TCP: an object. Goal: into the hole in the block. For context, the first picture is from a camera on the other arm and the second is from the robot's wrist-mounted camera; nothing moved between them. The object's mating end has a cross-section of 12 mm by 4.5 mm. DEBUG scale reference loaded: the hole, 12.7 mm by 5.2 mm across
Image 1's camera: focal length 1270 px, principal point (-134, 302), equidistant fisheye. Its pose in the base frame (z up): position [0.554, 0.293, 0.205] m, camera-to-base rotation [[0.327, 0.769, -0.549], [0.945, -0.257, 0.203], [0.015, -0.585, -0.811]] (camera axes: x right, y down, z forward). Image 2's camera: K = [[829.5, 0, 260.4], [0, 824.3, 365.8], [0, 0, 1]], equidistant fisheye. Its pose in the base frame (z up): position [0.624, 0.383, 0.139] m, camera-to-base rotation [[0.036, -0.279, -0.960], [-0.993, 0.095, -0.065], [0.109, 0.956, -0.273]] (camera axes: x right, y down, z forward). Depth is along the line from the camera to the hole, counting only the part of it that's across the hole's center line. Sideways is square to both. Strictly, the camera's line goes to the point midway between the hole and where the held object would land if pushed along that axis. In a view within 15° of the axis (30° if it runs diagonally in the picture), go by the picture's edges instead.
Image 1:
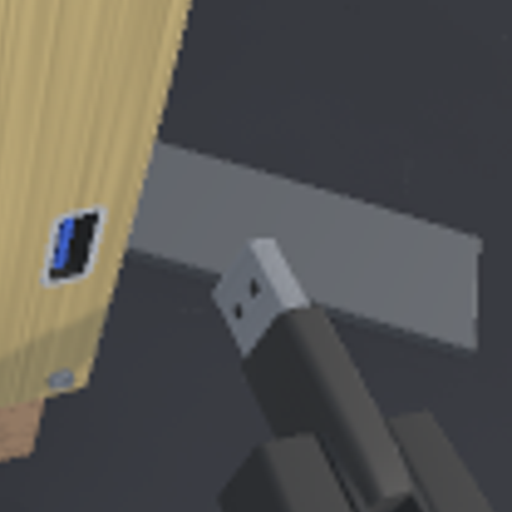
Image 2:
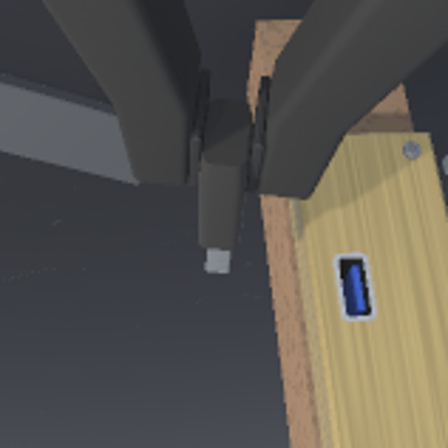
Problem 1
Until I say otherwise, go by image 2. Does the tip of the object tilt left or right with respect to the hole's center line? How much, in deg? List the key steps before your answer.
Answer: Tip at (220, 245)
30 mm back along its center line: (225, 165)
If it were straight, that would be at (229, 170)
The difference has a component of 6.0 px left
At about 6.0 px/mm, that's 6.0 / 6.0 = 1.0 mm
Its back end leans asin(1.0 / 30) = 2° that way, so its tip points right
Final answer: Right, 2 degrees
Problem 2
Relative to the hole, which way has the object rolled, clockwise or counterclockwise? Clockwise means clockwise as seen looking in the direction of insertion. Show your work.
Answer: Across its tip, its midline runs from (209, 244) to (231, 247)
Matched to the hole, that would run from (209, 246) to (231, 245)
So it's rolled about 11° clockwise
Final answer: Clockwise
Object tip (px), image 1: (241, 265)
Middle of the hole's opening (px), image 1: (73, 247)
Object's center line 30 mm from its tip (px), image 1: (338, 450)
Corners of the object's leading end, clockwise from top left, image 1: (246, 239), (272, 236), (235, 289), (210, 293)
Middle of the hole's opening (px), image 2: (354, 286)
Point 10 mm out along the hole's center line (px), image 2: (365, 267)
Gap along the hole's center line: 2.0 mm
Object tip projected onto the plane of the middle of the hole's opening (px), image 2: (219, 250)
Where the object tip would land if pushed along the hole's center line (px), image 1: (235, 253)
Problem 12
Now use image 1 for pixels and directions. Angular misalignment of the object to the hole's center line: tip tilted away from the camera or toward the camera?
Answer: Toward
